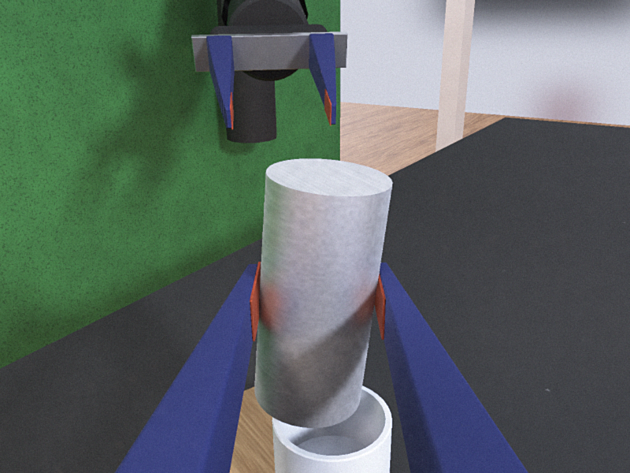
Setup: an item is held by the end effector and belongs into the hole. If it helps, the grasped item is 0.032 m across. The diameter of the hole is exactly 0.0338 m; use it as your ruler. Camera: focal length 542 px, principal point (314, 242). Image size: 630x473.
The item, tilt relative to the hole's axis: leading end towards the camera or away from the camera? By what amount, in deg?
1 degree away
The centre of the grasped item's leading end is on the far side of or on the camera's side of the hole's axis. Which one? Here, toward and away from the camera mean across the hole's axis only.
Camera's side
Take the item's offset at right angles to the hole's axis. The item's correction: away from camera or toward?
Away from the camera.
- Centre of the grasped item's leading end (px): (307, 390)
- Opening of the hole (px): (331, 415)
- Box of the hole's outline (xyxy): [278, 382, 385, 455]
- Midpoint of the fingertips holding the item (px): (317, 279)
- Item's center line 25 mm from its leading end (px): (314, 319)
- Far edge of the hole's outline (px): (330, 382)
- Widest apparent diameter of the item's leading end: 106 px
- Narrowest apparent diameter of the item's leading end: 69 px
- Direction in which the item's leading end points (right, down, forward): [-0.09, 0.91, 0.39]
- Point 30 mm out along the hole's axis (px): (331, 334)
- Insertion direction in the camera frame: [0.02, 0.92, 0.38]
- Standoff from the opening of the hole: 12.5 mm
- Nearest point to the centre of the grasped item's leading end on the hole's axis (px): (331, 383)
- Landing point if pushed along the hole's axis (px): (308, 423)
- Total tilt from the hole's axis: 6 degrees
